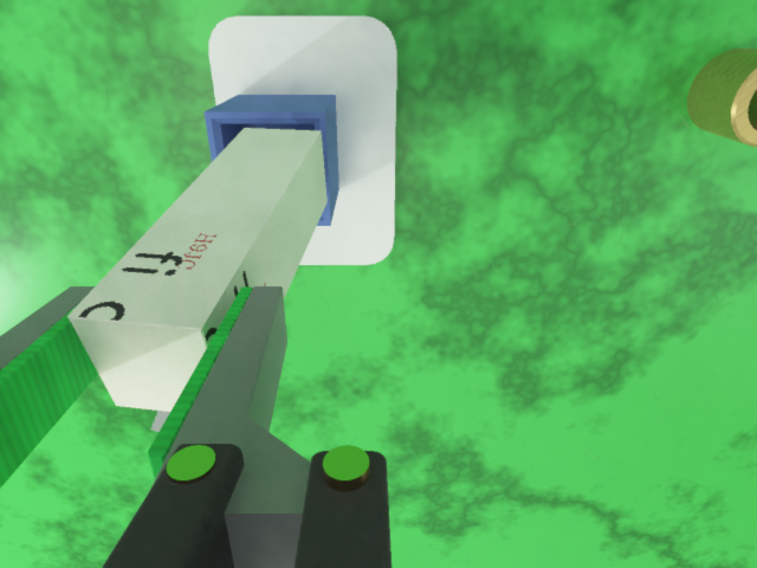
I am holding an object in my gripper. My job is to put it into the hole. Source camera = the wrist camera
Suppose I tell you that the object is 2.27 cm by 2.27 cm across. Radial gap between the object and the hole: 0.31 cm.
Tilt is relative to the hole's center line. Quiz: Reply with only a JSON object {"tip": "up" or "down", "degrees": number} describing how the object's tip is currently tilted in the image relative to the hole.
{"tip": "up", "degrees": 10}
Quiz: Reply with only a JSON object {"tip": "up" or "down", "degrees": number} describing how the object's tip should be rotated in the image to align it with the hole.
{"tip": "down", "degrees": 10}
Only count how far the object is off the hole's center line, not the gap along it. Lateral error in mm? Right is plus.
7.0 mm
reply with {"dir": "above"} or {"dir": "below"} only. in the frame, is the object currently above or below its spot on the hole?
{"dir": "above"}
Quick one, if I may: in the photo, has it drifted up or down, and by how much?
Up, 4.0 mm
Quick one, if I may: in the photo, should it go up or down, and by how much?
Down, 4.0 mm
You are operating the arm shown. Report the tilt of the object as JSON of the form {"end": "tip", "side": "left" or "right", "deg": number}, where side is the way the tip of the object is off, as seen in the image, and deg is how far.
{"end": "tip", "side": "right", "deg": 8}
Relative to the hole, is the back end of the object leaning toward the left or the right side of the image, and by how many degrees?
Toward the left side, 8 degrees
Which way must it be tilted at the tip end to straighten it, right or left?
left
